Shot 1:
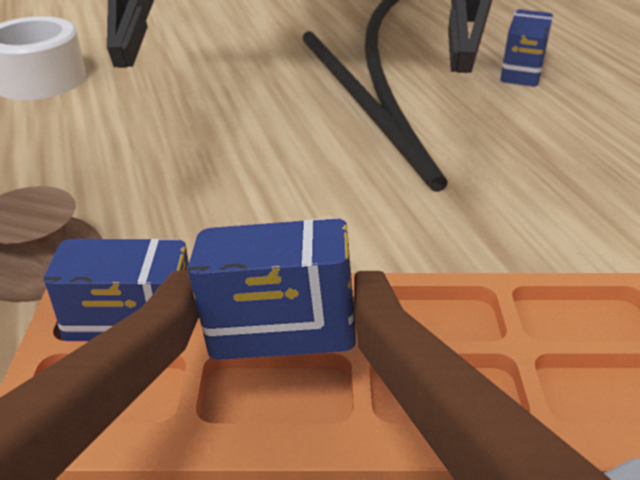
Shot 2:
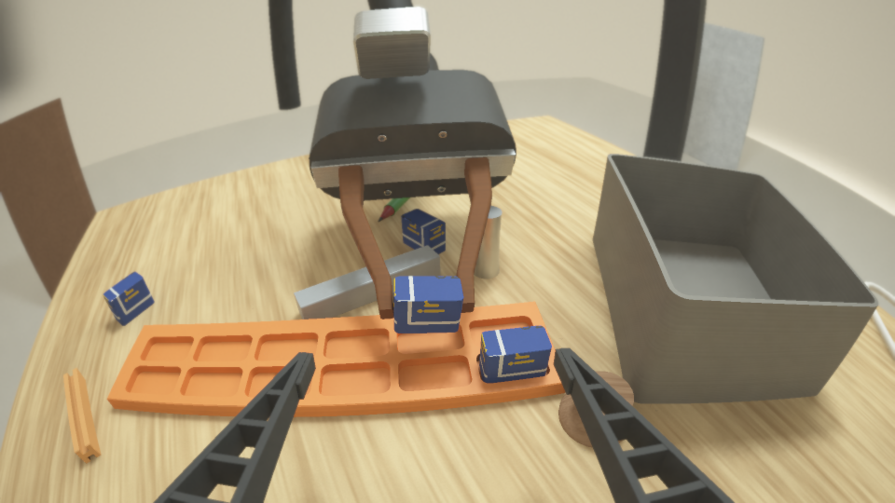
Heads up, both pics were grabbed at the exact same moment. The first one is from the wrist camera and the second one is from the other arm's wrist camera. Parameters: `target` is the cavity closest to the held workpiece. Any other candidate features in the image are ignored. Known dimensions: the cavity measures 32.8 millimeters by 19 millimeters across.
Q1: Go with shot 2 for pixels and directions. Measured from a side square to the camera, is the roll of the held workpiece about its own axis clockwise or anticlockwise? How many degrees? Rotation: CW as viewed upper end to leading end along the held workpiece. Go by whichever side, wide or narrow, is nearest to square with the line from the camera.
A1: 7.8° anticlockwise
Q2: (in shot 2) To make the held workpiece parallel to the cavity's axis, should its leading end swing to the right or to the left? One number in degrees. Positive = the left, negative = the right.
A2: -5.5
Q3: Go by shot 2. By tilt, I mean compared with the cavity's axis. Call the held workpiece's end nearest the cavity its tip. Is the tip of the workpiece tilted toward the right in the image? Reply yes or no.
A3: no
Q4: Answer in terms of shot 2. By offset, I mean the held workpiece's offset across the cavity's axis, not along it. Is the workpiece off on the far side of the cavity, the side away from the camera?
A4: No
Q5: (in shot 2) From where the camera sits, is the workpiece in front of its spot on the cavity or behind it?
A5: in front
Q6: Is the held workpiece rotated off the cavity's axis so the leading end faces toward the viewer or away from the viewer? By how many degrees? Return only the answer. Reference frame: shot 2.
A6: 5.1° away
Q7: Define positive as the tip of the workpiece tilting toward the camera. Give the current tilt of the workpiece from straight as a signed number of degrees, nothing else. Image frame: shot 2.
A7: -5.1
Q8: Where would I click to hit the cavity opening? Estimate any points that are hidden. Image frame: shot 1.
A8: (276, 386)
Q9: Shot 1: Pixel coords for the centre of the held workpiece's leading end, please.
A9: (283, 330)
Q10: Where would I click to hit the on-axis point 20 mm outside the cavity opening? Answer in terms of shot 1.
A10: (272, 319)
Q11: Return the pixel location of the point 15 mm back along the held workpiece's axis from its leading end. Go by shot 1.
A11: (273, 270)
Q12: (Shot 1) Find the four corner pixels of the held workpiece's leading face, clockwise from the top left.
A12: (216, 311), (353, 301), (356, 351), (206, 361)
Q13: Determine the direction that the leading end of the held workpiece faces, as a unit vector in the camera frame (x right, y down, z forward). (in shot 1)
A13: [0.09, 0.85, 0.53]
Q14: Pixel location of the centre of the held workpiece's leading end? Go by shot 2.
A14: (425, 320)
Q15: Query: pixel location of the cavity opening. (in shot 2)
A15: (430, 337)
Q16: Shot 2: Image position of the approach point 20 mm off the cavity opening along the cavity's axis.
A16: (428, 307)
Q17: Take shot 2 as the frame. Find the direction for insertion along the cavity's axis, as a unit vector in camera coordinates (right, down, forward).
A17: [0.01, 0.83, 0.56]
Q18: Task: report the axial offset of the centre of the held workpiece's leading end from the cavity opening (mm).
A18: 14
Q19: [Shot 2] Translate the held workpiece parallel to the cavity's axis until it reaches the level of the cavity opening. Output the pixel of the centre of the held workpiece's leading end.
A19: (426, 341)
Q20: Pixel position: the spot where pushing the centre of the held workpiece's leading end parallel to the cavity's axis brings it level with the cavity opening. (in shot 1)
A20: (285, 377)
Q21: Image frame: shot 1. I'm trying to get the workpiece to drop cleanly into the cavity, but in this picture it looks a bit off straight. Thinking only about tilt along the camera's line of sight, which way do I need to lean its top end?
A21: Toward the camera
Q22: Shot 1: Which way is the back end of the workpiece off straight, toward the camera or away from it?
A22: Away from the camera, by 5.8°.
